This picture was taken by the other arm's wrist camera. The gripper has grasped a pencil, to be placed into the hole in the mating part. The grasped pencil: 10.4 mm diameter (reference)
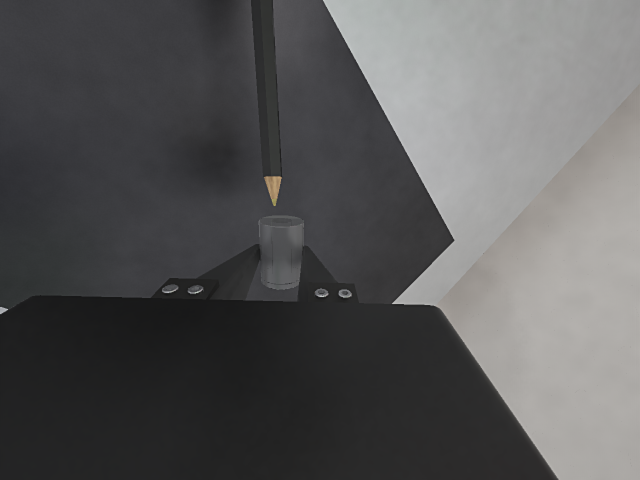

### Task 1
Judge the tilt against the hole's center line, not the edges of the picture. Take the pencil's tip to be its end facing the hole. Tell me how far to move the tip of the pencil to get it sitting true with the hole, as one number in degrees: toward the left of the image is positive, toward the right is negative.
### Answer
3°
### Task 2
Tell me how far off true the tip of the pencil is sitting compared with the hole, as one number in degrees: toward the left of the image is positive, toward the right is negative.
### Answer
-3°
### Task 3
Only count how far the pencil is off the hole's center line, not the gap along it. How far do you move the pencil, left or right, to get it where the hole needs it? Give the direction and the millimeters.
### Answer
4 mm right
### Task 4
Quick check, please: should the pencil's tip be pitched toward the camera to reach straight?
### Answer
No
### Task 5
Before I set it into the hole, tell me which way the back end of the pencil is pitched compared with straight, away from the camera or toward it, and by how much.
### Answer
Away from the camera by 10°
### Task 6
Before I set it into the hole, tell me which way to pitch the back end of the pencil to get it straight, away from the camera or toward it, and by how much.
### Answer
Toward the camera by 10°
